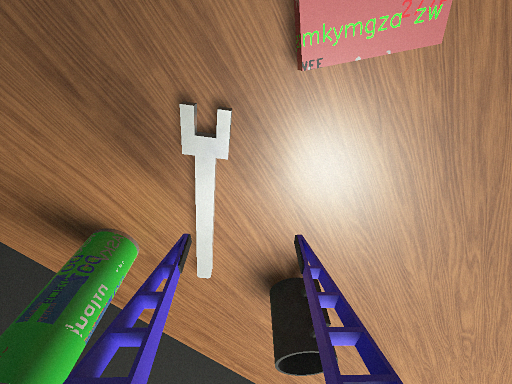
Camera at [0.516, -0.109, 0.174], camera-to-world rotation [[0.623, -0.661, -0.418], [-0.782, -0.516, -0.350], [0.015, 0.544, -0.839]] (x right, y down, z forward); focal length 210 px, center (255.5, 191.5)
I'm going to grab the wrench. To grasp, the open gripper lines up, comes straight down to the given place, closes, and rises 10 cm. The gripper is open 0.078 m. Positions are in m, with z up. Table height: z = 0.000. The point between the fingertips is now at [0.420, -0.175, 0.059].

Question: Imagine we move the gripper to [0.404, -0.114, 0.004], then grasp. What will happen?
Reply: It's held firmly, and lifts cleanly.

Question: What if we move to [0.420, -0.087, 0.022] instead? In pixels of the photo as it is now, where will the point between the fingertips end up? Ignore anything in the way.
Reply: [151, 151]

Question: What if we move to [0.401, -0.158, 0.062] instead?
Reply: [209, 245]

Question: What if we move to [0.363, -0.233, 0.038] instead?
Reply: [255, 278]
